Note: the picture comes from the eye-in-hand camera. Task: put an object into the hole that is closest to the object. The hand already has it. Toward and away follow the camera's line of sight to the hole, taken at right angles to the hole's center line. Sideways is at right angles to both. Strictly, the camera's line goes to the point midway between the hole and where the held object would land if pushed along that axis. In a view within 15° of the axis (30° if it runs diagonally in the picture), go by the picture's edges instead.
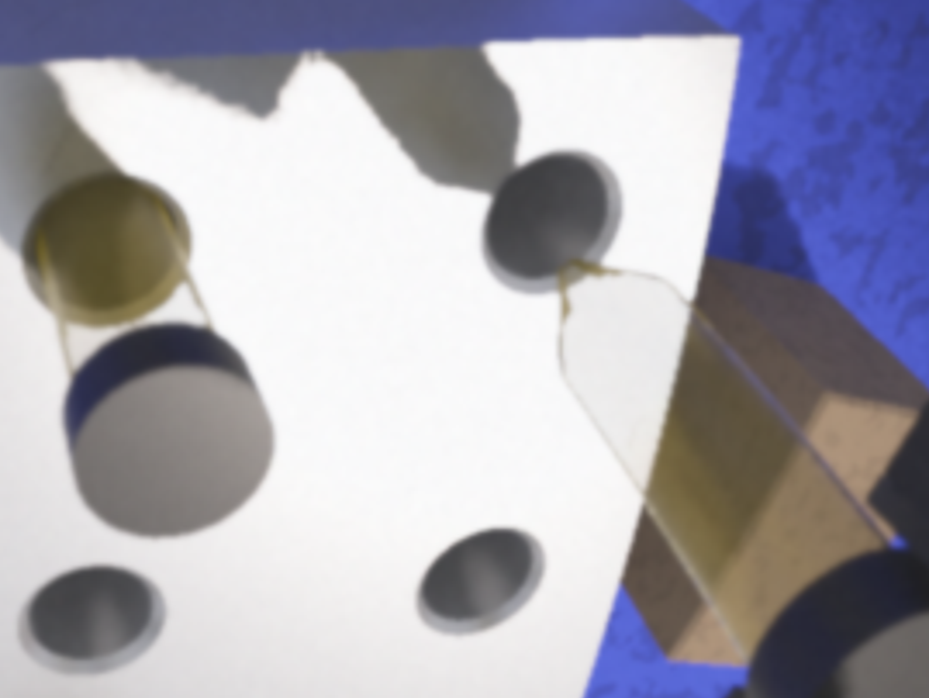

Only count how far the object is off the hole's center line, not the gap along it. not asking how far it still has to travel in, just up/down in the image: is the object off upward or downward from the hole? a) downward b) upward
a
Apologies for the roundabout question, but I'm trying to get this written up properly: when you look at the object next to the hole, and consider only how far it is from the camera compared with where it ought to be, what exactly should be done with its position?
Move it farther from the camera
